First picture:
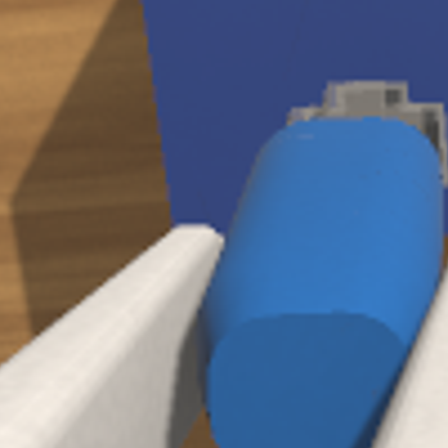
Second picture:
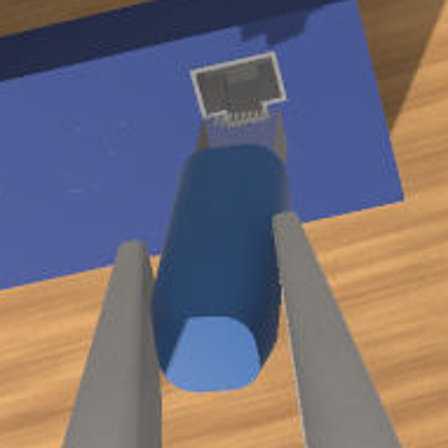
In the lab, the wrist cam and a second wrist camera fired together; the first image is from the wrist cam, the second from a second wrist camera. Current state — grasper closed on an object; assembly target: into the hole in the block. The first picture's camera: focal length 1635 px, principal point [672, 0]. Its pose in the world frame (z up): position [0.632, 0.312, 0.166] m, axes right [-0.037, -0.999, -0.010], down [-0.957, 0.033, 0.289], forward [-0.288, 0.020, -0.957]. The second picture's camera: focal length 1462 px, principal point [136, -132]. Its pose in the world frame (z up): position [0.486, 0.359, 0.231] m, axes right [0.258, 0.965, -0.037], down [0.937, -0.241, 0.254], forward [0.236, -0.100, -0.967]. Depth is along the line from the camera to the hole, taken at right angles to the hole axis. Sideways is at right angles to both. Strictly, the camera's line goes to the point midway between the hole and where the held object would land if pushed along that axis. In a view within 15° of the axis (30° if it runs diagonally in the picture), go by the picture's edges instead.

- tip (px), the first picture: [359, 139]
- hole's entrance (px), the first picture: [377, 146]
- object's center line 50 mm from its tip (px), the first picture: [313, 385]
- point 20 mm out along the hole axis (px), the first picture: [333, 235]
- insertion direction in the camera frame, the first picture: [0.01, -0.29, 0.96]
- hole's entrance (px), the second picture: [238, 85]
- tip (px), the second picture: [245, 130]
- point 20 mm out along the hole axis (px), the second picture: [242, 141]
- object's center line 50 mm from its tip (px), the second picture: [208, 347]
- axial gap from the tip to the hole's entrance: 7.9 mm
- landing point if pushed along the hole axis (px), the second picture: [243, 108]
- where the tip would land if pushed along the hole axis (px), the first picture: [375, 108]

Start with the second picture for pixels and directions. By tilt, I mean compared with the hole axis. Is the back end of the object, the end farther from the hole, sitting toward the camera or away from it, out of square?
Away from it

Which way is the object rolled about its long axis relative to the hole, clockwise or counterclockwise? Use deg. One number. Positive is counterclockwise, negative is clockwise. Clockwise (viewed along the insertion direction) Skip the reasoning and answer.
-3

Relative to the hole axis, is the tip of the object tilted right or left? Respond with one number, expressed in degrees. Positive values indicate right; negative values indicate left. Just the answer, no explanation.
+7

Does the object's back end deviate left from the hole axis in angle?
yes

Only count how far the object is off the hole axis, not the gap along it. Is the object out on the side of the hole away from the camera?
Yes

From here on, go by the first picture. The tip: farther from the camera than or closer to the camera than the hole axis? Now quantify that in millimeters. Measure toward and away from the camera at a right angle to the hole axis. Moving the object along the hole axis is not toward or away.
closer, 3.4 mm
